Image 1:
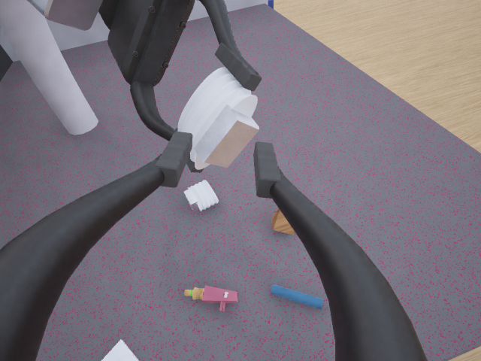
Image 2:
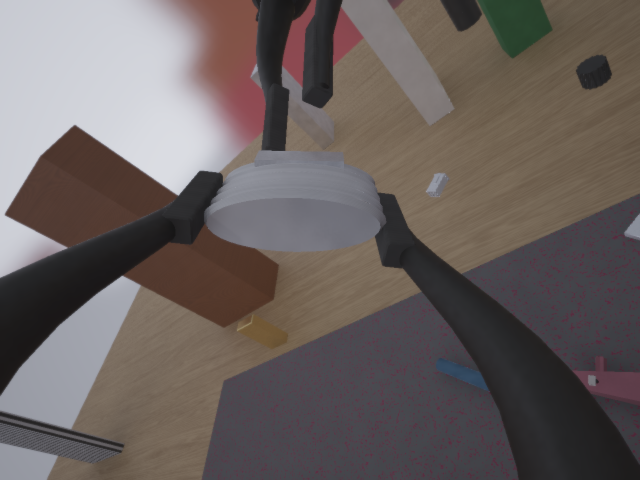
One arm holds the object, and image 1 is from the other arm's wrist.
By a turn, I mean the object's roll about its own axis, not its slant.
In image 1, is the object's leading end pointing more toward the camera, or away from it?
Toward
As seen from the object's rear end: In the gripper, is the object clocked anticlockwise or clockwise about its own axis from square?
Anticlockwise
